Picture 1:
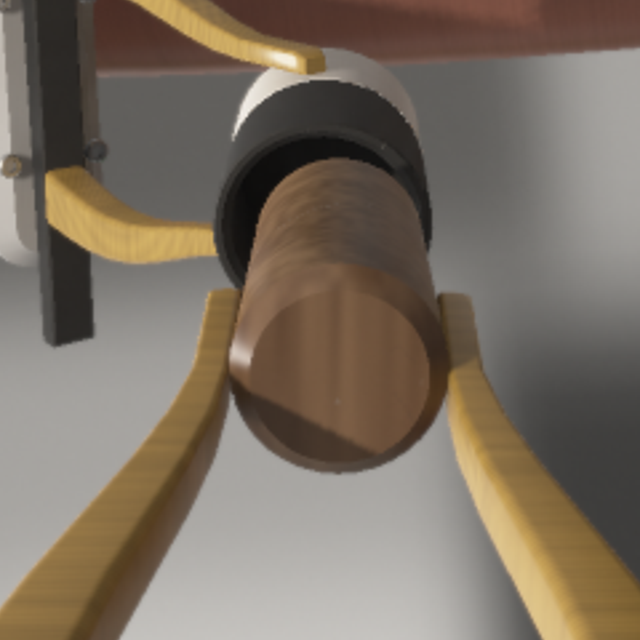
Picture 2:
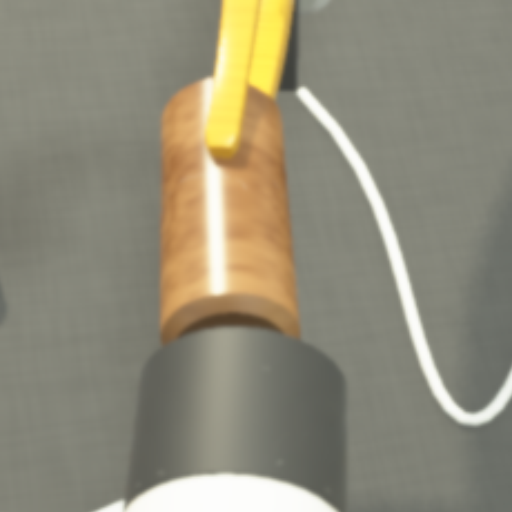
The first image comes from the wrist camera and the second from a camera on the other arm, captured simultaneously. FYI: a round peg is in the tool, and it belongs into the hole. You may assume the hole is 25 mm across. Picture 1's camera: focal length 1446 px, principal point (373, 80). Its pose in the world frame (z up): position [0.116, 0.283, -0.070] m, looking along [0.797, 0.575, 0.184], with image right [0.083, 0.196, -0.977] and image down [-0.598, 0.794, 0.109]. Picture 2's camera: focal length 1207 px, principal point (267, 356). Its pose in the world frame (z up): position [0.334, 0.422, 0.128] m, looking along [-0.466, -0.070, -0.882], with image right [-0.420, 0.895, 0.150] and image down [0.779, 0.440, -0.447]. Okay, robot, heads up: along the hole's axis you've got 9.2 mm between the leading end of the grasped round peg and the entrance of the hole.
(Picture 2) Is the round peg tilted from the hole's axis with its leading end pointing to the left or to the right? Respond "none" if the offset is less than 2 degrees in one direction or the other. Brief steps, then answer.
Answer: Leading end at (231, 348)
30 mm back along its center line: (224, 203)
If it were straight, that would be at (241, 201)
The difference has a component of 16.7 px to the left
At about 6.13 px/mm, that's 16.7 / 6.13 = 2.7 mm
Its tail end leans asin(2.7 / 30) = 5° that way, so its leading end points to the right
Answer: right
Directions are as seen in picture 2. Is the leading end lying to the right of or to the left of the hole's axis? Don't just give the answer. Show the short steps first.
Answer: Leading end at (231, 348), hole at (243, 390)
Gap along the axis ≈ 9.2 mm
Pushed straight in, it lands at (227, 399)
Its miss has a component of 15.5 px to the left
Scale that way ≈ 7.0 px/mm
Offset = 15.5 / 7.0 = 2.2 mm
Answer: left
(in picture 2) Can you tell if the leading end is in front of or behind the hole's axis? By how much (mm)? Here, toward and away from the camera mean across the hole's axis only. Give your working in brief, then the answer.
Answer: Picture 2: leading end at (231, 348), hole at (243, 390)
Picture 1: leading end at (339, 235), hole at (322, 227)
Let g be the gap along the axis, d the offset away from picture 2's camera, and s the offset to the right in picture 2
s ≈ -2.2 mm
In picture 2 it looks 6.1 mm out along the axis: 0.82 g - 0.58 d = 6.1
In picture 1 it looks 2.2 mm across the axis (right is positive): 0.99 d + 0.12 s = 2.2
Solving: g = 9.2 mm, d = 2.5 mm
Answer: behind, 2.5 mm
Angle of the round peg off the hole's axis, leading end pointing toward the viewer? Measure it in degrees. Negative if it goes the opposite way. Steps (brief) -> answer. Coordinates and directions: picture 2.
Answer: Leading end at (231, 348)
30 mm back along its center line: (224, 203)
If it were straight, that would be at (241, 201)
The difference has a component of 1.8 px away from the viewer
At about 4.28 px/mm, that's 1.8 / 4.28 = 0.4 mm
Its tail end leans asin(0.4 / 30) = 1° that way, so its leading end points toward the viewer
Answer: 1
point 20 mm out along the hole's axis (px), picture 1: (319, 284)
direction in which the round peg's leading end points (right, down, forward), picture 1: [-0.02, -0.16, 0.99]
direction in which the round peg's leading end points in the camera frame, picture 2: [0.05, 0.79, -0.61]
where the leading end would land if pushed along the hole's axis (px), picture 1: (340, 211)
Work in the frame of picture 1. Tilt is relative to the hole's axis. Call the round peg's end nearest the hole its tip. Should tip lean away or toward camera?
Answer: toward
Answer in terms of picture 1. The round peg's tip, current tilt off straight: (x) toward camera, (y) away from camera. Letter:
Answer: y
